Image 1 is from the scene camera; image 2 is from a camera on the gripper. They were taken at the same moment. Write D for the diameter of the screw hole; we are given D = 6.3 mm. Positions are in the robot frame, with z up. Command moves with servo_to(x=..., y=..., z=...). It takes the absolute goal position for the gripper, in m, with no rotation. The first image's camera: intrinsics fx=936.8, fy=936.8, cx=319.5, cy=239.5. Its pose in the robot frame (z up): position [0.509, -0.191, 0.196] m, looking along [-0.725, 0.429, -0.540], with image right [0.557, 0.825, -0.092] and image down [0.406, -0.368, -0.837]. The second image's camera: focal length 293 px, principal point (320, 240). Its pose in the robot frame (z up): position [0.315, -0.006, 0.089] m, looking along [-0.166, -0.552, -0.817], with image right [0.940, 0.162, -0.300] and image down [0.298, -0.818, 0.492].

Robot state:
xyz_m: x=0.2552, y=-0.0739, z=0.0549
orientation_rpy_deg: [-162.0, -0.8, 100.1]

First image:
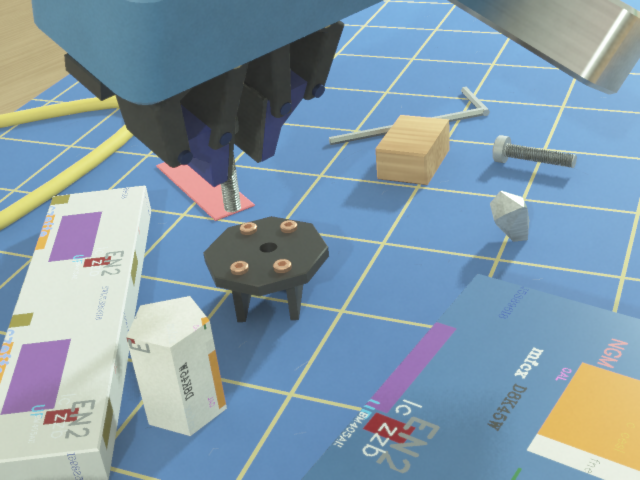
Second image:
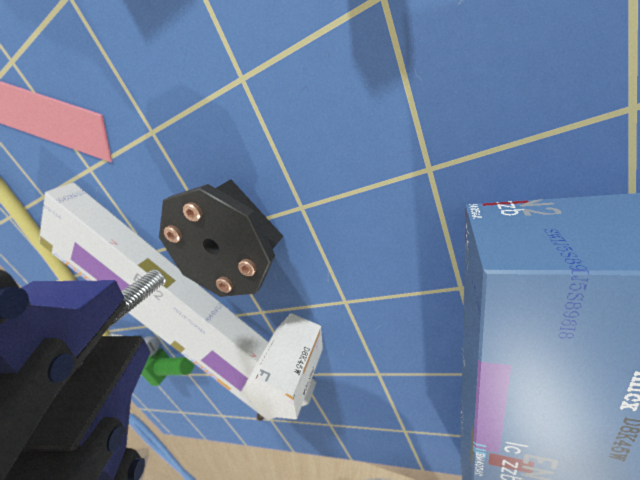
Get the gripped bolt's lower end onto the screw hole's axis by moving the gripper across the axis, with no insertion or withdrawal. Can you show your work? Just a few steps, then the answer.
Now at x=0.2552, y=-0.0739, z=0.0549
Move by x=0.0096, y=0.0065, z=0.0000
x: 0.2552 + 0.0096 = 0.2648
y: -0.0739 + 0.0065 = -0.0674
z: 0.0549 + 0.0000 = 0.0549
Answer: servo_to(x=0.2648, y=-0.0674, z=0.0549)

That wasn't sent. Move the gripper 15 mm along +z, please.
servo_to(x=0.2552, y=-0.0739, z=0.0699)
